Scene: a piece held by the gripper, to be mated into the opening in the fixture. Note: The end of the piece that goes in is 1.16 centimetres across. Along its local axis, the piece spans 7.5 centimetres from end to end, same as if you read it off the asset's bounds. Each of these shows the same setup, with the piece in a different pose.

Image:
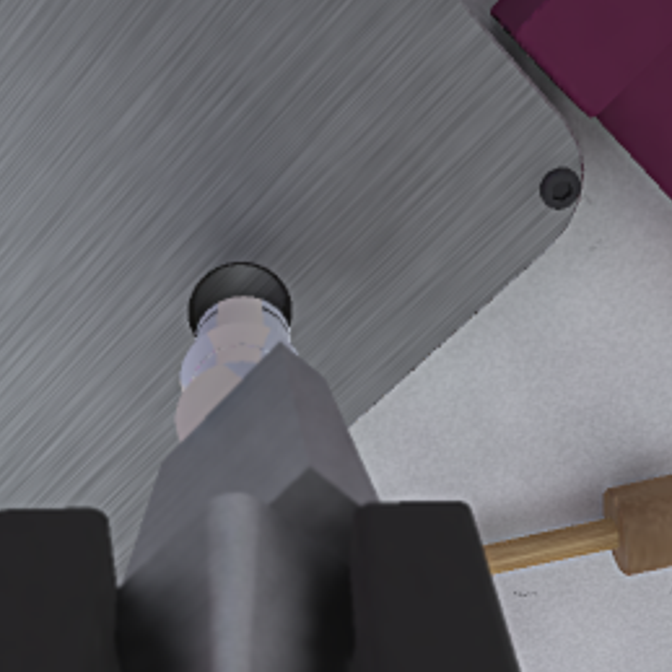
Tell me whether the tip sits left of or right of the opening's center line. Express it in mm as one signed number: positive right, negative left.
0.2
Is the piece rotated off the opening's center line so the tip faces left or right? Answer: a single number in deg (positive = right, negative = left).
2
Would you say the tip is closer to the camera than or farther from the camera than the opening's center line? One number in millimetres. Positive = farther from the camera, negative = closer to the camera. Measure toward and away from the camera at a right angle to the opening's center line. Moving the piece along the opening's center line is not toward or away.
-1.9
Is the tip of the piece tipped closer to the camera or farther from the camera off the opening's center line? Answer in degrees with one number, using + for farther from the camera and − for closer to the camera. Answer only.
0
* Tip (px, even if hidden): x=243, y=339
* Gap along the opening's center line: 13.0 mm

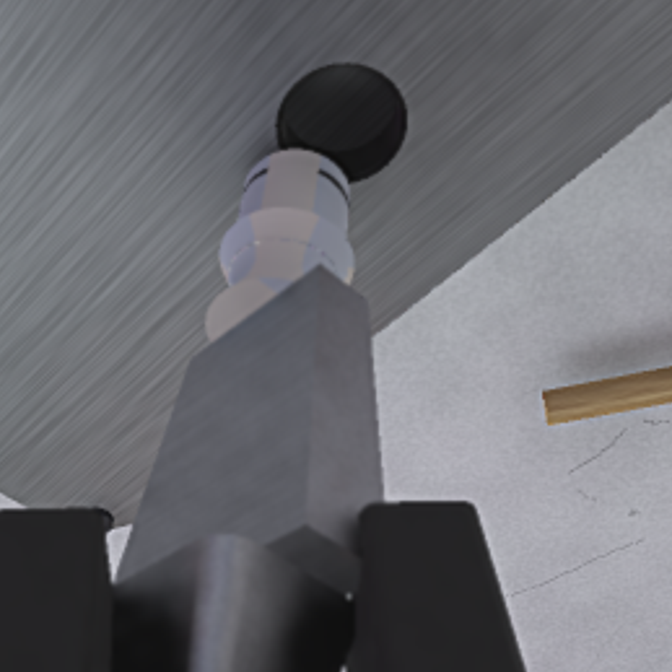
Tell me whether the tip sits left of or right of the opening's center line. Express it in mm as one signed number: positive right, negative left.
-4.9
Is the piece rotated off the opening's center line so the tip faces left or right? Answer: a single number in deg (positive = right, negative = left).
7
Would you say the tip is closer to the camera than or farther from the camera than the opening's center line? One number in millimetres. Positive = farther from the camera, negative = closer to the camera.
6.5
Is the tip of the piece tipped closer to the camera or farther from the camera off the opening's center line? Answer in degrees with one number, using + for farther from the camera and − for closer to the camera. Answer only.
-6
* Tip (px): x=297, y=192
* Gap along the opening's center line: 1.4 mm

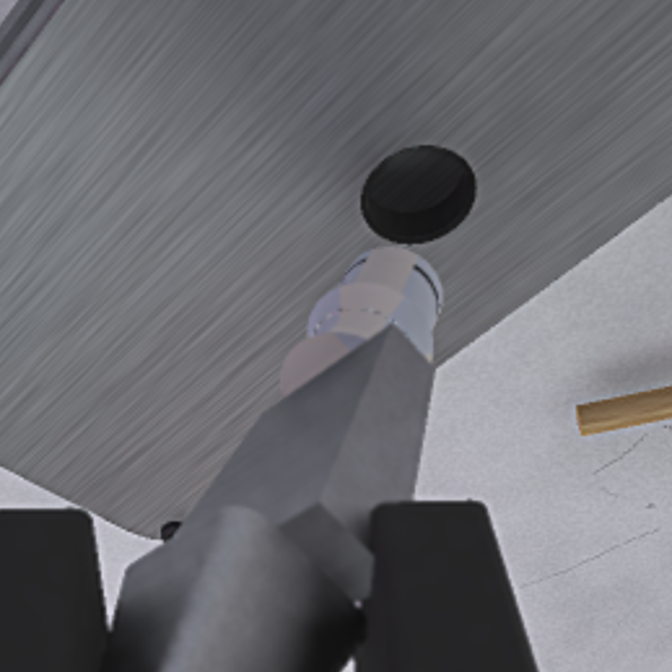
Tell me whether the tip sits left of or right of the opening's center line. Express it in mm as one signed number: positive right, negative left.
-4.6
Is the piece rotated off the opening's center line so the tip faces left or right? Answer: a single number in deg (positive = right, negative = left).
18
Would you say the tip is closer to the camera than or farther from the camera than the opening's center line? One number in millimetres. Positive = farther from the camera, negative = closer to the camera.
2.2
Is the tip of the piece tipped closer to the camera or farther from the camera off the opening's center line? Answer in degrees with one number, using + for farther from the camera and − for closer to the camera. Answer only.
13
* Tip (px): x=393, y=291
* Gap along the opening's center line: 13.1 mm
